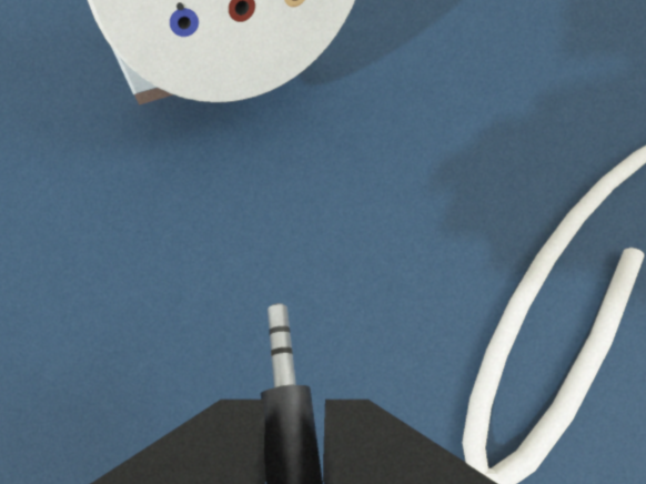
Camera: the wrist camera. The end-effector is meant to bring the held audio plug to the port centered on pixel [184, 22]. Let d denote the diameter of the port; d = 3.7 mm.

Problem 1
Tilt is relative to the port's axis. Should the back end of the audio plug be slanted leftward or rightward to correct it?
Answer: It should be slanted rightward.

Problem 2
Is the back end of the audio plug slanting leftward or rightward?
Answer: It slants leftward.

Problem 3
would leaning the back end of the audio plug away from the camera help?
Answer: yes

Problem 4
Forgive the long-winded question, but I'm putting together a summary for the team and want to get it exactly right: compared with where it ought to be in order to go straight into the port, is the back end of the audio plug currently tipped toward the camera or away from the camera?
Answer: Toward

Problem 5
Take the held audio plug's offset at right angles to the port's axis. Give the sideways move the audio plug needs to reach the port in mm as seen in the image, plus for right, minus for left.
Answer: +7.6 mm

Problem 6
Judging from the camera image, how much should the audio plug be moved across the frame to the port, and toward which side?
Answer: 7.6 mm toward the right
